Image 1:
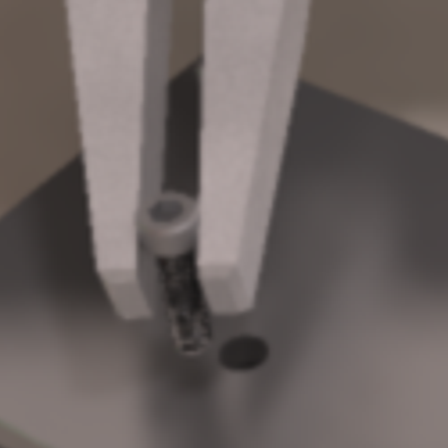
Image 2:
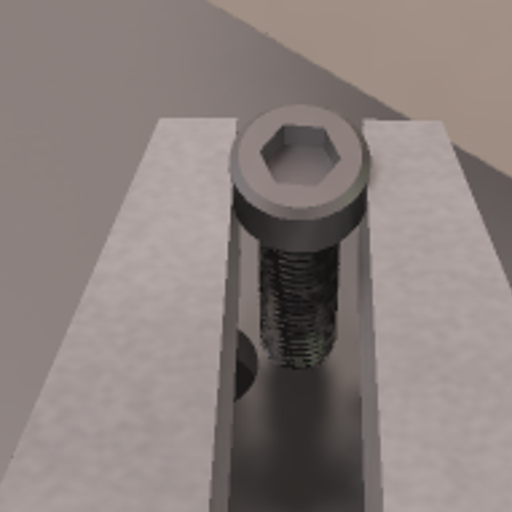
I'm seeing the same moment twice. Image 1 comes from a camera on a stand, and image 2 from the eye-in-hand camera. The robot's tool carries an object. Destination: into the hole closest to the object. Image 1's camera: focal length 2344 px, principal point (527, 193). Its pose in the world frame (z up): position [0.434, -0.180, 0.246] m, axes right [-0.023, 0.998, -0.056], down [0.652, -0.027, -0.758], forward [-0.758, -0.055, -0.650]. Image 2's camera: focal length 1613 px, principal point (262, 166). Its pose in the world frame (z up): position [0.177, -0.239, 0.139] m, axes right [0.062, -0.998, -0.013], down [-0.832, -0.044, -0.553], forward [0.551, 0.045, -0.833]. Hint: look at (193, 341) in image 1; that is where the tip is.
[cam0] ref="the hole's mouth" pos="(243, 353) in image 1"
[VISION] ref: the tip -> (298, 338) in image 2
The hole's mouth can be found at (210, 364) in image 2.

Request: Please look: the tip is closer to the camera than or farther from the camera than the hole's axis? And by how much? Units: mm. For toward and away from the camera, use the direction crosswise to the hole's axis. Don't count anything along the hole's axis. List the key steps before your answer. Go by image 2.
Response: Image 2: tip at (298, 338), hole at (210, 364)
Image 1: tip at (193, 341), hole at (243, 353)
Let g be the gap along the axis, d the offset away from image 2's camera, and s the offset to the right in image 2
s ≈ 5.9 mm
In image 2 it looks 1.1 mm out along the axis: 0.45 g + 0.89 d - 0.05 s = 1.1
In image 1 it looks 2.7 mm out along the axis: 0.73 g - 0.68 d + 0.1 s = 2.7
Solving: g = 3.0 mm, d = 0.1 mm
Answer: Farther, 0.1 mm

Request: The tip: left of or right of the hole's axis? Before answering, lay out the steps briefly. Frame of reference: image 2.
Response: Tip at (298, 338), hole at (210, 364)
Gap along the axis ≈ 3.0 mm
Pushed straight in, it lands at (297, 359)
Its miss has a component of 87.5 px right
Scale that way ≈ 14.91 px/mm
Offset = 87.5 / 14.91 = 5.9 mm
Answer: Right

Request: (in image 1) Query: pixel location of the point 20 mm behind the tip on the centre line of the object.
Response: (167, 220)

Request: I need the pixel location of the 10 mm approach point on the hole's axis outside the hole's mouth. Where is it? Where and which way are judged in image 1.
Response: (232, 295)

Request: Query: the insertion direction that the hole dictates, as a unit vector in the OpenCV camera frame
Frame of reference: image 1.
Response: [0.06, 0.76, 0.65]

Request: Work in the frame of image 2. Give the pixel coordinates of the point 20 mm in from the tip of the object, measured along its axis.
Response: (299, 170)

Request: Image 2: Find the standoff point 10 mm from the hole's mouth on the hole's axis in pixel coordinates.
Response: (204, 291)

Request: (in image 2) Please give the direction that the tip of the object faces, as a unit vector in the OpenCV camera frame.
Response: [0.01, 0.55, 0.83]

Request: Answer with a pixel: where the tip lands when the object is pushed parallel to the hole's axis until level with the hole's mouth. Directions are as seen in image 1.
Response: (196, 358)
